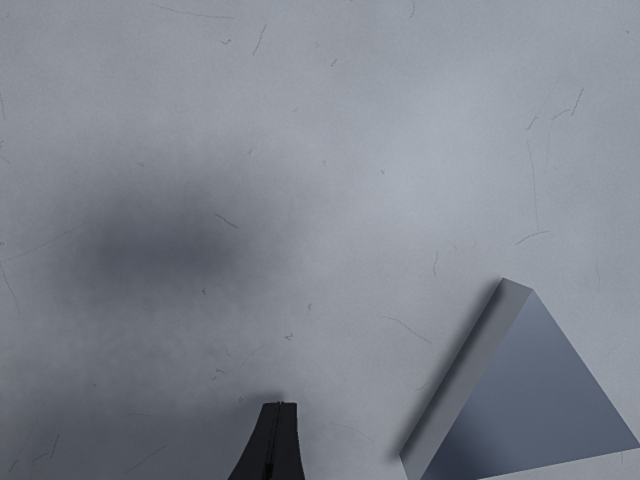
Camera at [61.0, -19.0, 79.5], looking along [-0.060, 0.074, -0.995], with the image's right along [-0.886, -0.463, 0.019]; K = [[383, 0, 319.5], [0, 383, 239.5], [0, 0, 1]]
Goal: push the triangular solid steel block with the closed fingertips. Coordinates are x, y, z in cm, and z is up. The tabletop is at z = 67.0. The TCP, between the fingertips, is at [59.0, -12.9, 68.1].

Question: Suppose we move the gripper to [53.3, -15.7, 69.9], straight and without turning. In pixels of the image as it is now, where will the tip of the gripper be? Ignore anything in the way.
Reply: [512, 445]

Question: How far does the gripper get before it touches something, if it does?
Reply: All the way
